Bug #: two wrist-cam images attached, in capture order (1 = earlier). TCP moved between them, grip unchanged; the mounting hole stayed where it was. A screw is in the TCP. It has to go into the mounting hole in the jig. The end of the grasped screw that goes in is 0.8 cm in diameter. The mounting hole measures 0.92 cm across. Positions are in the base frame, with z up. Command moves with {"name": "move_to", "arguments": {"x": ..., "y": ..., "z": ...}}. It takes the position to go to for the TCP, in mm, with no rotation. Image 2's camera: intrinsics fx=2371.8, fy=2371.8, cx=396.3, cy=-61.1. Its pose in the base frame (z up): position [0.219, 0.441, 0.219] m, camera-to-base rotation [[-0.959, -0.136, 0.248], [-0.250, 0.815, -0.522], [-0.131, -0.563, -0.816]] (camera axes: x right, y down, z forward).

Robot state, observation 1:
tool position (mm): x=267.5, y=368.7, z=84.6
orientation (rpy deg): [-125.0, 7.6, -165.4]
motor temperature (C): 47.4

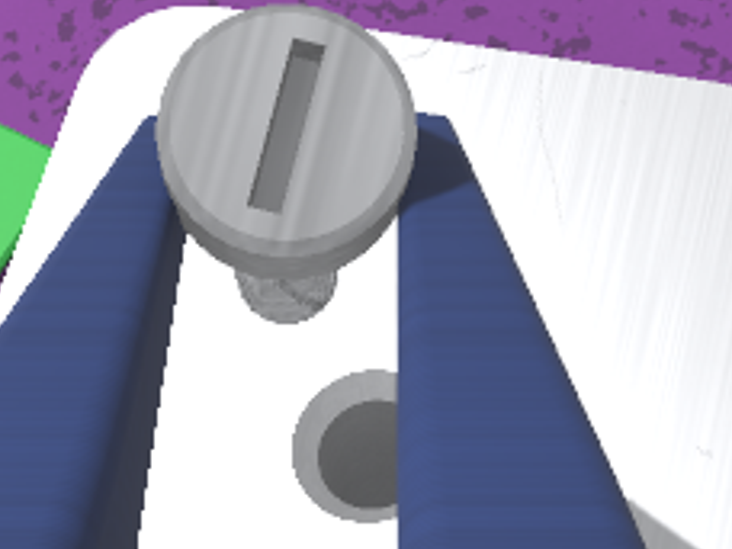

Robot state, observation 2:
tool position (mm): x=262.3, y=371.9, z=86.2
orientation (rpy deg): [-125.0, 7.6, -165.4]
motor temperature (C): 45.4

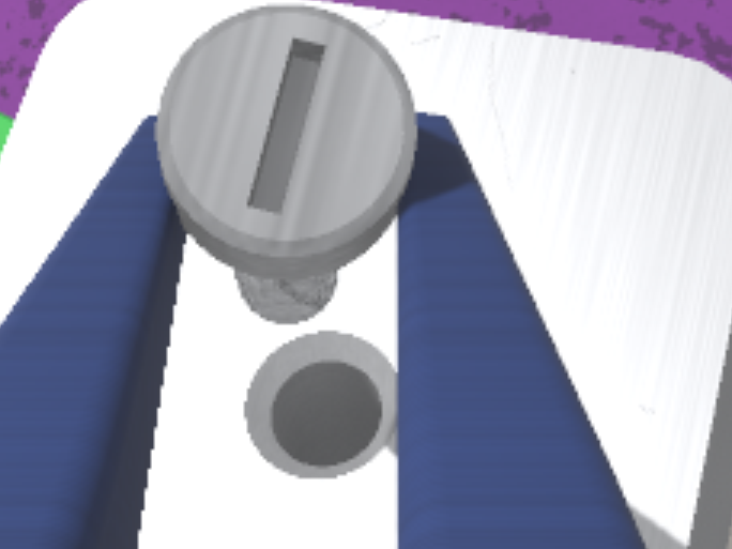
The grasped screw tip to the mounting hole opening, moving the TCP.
{"name": "move_to", "arguments": {"x": 261.4, "y": 375.0, "z": 69.3}}

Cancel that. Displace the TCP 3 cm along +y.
{"name": "move_to", "arguments": {"x": 262.3, "y": 401.9, "z": 86.2}}
